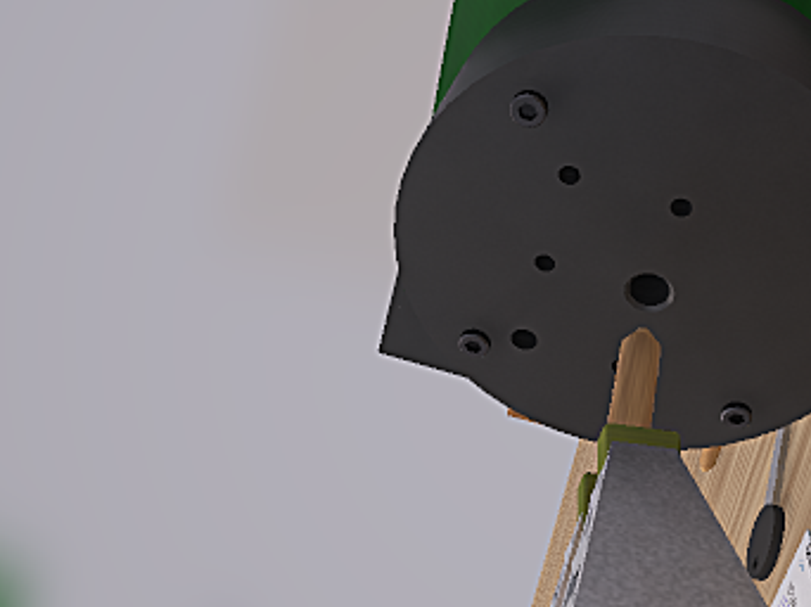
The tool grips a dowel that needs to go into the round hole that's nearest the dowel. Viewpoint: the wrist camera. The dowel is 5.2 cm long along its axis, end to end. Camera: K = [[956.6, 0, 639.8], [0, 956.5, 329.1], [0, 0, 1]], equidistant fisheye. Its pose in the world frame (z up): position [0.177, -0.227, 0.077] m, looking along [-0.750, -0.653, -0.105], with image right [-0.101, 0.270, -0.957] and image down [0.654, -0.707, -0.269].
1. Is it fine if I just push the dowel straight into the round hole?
Yes. It's lined up and straight, so slide it straight in.
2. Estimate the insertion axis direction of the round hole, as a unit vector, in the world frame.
[-1.00, 0.00, 0.00]
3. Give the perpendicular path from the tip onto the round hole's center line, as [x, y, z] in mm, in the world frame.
[0.0, 0.2, 0.0]
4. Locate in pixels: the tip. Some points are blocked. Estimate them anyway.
x=643, y=332
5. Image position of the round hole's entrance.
x=649, y=292
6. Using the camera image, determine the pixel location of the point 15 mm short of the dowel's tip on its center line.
x=633, y=399
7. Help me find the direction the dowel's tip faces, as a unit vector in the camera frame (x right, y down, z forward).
[0.10, -0.66, 0.75]
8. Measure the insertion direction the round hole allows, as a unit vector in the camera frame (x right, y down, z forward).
[0.10, -0.65, 0.75]
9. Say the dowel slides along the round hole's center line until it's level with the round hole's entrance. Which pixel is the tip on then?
x=649, y=293
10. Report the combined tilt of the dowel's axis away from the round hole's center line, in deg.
0°
